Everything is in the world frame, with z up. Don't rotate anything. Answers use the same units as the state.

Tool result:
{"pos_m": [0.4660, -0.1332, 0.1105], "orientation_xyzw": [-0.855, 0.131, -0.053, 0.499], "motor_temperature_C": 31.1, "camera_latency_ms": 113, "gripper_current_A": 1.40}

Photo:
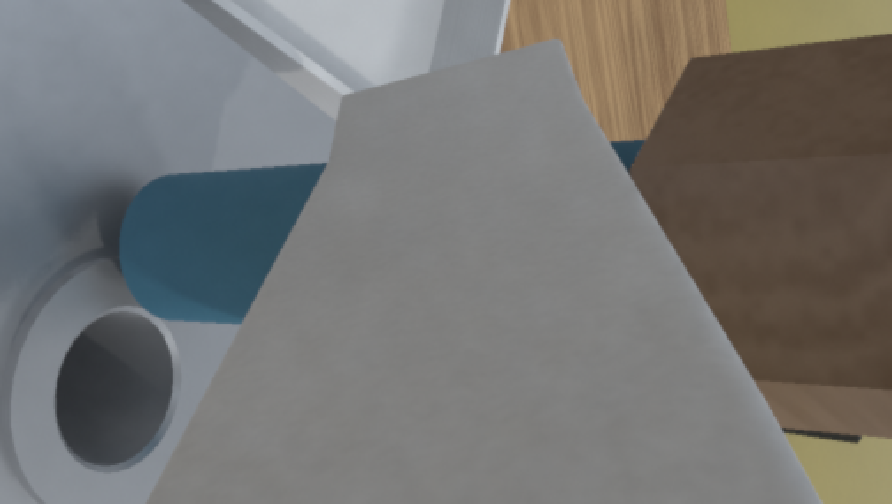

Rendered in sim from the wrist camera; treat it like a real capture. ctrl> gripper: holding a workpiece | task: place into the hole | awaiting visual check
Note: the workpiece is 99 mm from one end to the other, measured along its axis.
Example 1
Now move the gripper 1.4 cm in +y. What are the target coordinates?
[0.4660, -0.1192, 0.1105]
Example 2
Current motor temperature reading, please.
31.1 C
